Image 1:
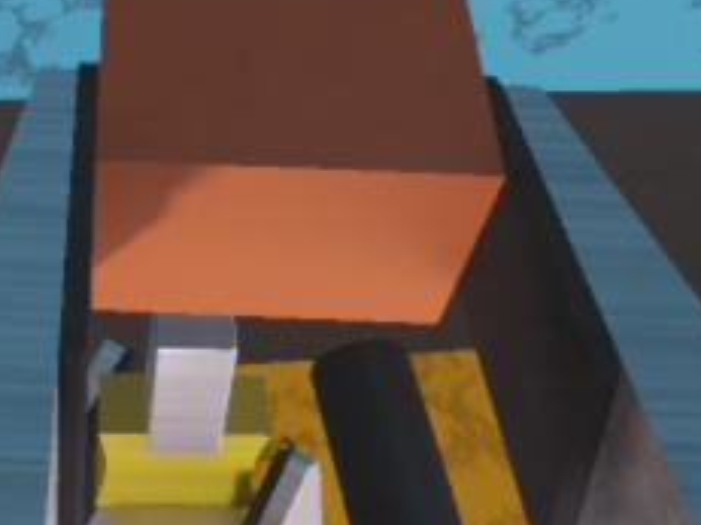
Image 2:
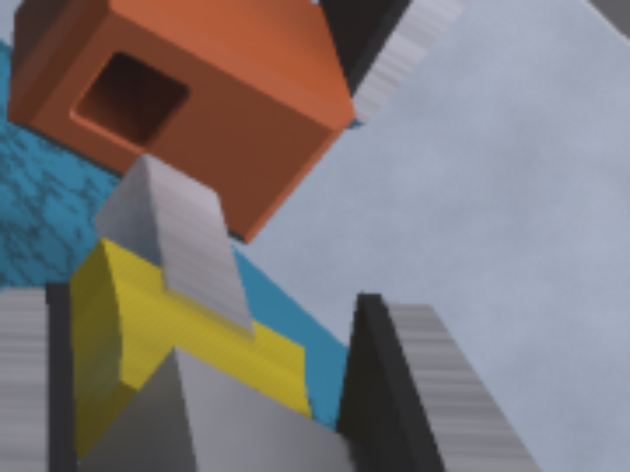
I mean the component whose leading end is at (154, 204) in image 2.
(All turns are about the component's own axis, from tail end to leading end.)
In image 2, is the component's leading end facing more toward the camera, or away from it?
Away
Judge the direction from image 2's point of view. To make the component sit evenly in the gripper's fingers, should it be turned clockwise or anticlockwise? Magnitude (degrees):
30.5 degrees anticlockwise
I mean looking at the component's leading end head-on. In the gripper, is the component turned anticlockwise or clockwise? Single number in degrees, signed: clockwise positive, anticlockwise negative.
-30.5
